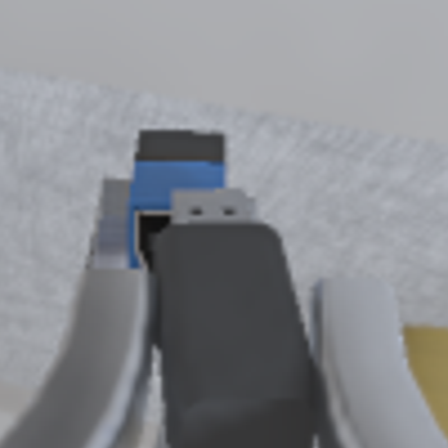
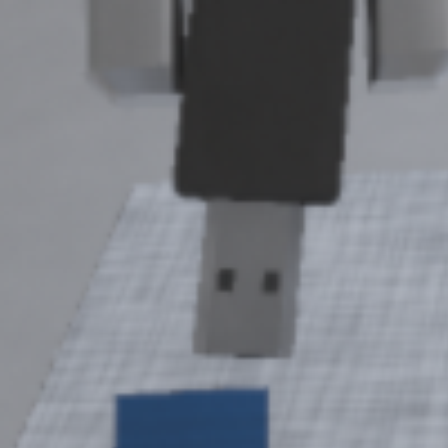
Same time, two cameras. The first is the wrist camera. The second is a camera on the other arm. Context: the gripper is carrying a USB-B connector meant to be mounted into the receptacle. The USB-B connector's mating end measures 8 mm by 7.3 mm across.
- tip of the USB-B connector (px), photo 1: (207, 217)
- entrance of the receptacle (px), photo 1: (176, 245)
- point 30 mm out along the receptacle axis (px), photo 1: (168, 378)
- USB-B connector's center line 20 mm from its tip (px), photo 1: (223, 309)
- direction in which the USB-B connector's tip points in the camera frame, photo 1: [-0.08, -0.54, 0.84]
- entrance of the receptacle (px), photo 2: (194, 391)
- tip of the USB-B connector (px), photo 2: (242, 356)
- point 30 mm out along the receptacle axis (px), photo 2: (199, 1)
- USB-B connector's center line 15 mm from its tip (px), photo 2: (260, 162)
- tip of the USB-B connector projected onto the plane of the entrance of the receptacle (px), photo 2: (242, 389)
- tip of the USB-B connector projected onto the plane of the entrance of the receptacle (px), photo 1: (207, 208)
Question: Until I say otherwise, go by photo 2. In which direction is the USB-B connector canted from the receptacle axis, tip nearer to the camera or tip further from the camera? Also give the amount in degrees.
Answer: 3.3 degrees further
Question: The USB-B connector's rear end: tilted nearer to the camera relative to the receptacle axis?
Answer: yes
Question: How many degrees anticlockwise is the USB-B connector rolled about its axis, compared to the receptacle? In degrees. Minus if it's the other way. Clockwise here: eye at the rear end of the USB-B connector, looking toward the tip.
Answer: 0.0
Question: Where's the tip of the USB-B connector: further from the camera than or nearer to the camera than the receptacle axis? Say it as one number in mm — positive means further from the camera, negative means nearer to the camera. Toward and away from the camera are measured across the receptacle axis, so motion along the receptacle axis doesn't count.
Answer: 4.7
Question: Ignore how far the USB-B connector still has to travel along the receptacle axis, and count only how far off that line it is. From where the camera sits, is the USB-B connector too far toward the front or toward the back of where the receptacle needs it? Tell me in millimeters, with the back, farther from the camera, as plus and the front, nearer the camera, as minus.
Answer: +4.7 mm
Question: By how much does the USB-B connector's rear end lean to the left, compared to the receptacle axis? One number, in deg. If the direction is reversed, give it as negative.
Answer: -5.0
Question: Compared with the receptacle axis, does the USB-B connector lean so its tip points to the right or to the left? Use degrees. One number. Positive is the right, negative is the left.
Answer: -5.0
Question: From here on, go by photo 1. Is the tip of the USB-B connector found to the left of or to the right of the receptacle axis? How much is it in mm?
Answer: 3.4 mm right
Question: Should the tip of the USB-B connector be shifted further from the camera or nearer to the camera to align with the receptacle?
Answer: further
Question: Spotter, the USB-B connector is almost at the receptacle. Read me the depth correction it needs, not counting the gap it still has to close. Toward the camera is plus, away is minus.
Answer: -4.9 mm
